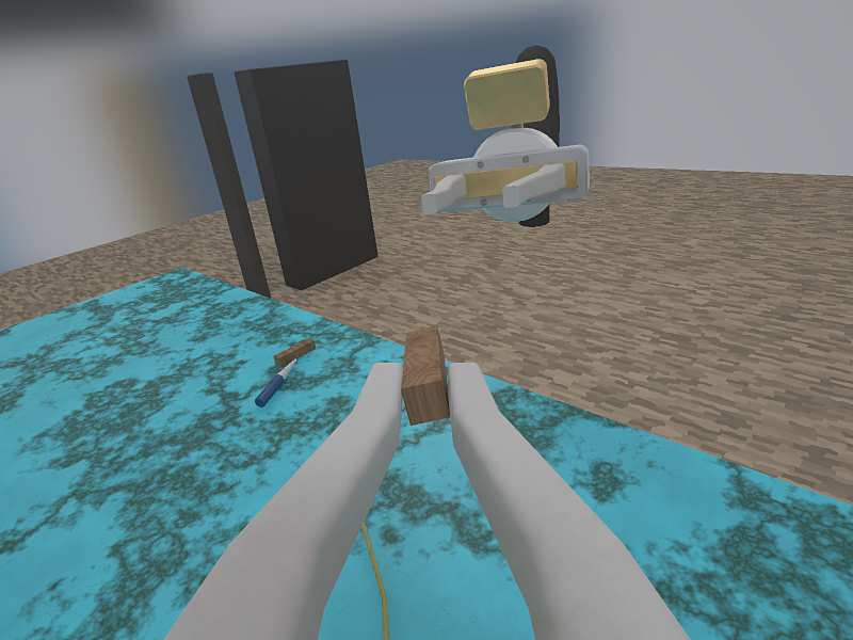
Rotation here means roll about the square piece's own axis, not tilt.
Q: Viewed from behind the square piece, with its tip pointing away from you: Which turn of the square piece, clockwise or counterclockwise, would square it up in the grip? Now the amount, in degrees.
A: 13° clockwise
